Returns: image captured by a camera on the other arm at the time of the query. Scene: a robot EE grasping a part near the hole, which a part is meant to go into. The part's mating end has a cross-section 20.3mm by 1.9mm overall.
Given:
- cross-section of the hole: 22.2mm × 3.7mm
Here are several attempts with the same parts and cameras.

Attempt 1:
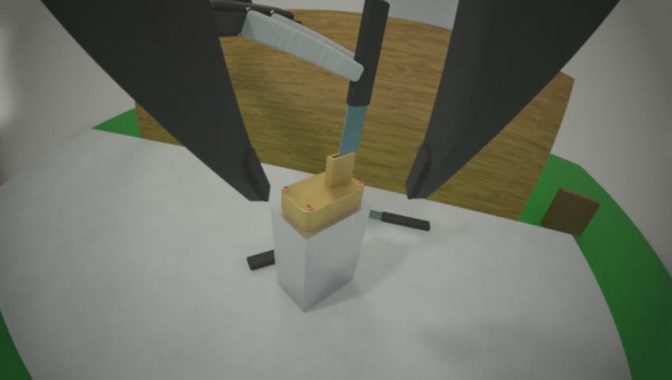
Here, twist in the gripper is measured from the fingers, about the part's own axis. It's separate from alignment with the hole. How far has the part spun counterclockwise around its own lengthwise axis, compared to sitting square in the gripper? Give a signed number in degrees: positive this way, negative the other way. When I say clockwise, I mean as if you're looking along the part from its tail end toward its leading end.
-27.1
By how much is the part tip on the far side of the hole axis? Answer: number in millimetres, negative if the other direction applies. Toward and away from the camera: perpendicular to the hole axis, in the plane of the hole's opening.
-4
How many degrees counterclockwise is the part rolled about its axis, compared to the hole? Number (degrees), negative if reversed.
-4.4
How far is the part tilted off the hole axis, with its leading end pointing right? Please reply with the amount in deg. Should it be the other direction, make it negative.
-3.1
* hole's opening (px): (341, 154)

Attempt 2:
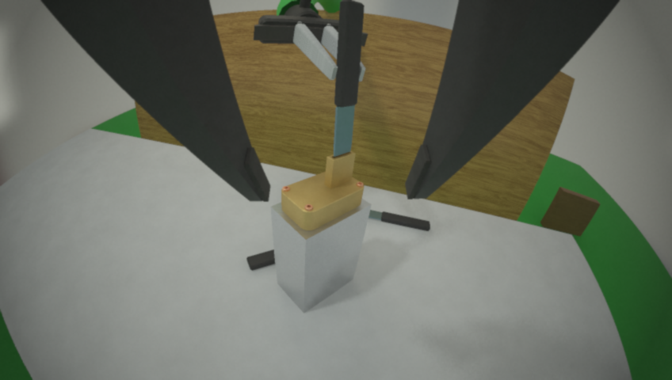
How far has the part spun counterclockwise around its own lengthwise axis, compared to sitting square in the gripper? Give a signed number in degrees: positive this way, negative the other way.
22.3
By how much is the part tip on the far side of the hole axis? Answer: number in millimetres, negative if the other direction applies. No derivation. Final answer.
-1
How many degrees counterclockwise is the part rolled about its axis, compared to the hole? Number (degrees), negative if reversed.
0.4
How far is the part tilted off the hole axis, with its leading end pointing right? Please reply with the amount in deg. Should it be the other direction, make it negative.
3.0
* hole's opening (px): (341, 154)

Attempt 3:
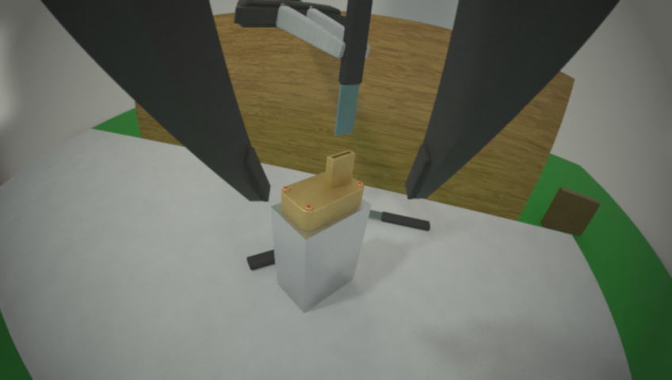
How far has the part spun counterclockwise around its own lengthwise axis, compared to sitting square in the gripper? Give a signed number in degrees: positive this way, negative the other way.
8.8
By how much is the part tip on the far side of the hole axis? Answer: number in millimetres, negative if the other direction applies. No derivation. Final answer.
0
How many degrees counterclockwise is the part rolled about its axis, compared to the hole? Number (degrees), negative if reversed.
0.0
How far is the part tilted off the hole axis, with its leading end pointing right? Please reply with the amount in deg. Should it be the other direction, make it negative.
0.0
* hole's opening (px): (341, 154)

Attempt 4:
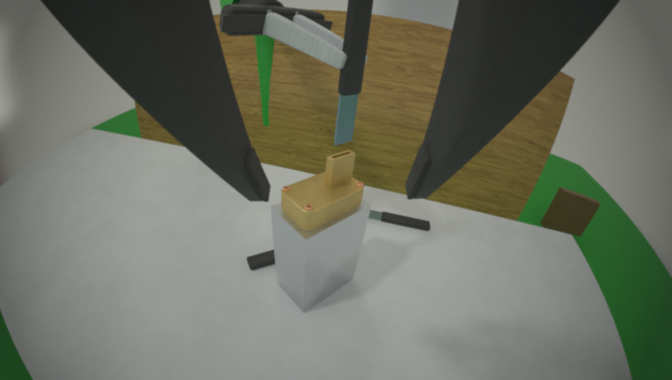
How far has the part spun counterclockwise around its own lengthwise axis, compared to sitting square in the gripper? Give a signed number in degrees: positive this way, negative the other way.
0.0
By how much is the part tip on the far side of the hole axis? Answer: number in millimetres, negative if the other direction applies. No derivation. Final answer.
0
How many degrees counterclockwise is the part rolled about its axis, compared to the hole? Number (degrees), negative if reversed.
0.0
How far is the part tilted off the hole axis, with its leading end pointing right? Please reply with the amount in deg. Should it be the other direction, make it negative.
0.0
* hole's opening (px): (341, 154)

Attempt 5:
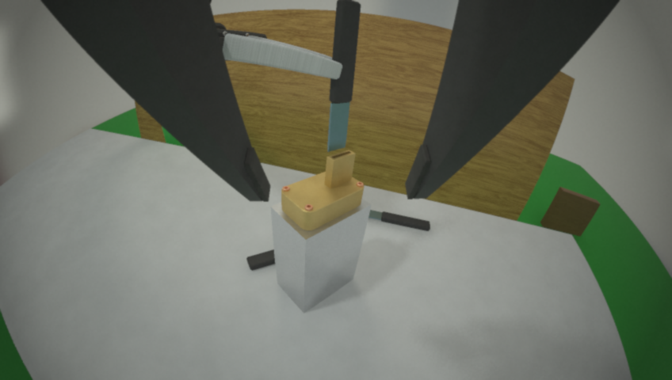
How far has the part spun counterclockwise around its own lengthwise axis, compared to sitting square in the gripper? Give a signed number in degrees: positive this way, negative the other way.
-30.0
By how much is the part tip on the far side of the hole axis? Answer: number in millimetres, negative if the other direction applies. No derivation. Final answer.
5
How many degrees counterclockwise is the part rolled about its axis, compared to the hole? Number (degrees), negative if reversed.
-1.5
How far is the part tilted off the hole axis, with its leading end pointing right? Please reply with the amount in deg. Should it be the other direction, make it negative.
1.7
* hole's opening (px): (341, 154)

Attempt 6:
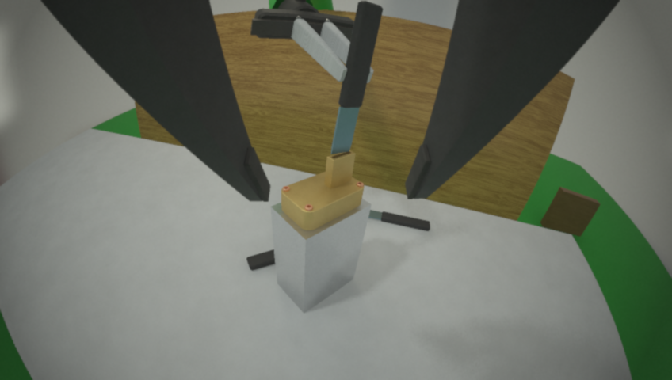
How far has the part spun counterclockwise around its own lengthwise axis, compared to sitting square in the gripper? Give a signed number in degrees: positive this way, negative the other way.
9.2
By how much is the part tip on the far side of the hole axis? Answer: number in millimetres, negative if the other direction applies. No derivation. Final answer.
2
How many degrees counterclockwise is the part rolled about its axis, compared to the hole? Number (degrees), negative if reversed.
-7.1
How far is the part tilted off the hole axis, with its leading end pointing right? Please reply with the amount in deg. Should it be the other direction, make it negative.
-4.1
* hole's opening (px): (341, 154)

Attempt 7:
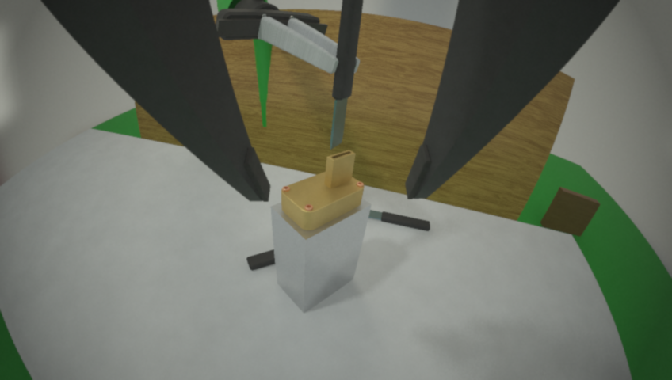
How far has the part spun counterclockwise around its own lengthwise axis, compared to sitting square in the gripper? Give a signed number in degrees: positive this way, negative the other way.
19.3
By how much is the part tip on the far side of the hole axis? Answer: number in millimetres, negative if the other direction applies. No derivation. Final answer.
2
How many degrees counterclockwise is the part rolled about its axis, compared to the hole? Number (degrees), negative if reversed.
19.3
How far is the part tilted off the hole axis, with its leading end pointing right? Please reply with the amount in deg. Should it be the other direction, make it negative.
0.0
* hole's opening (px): (341, 154)

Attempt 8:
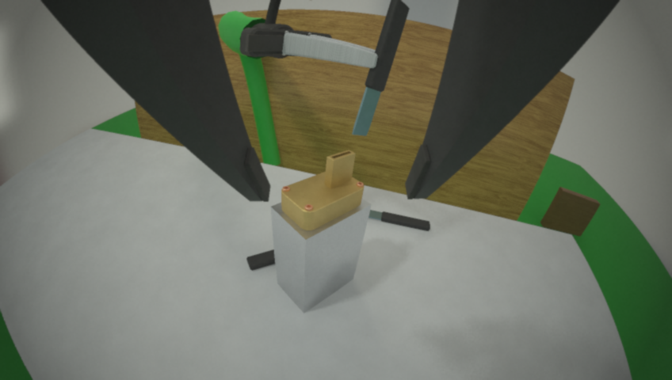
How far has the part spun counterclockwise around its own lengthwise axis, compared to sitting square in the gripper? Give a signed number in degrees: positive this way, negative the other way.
-6.0
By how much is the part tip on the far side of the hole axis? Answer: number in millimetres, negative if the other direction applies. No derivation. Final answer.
13
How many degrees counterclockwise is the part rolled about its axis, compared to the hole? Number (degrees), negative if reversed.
-0.3
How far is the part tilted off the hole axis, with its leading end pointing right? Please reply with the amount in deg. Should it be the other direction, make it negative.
-9.1
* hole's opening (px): (341, 154)
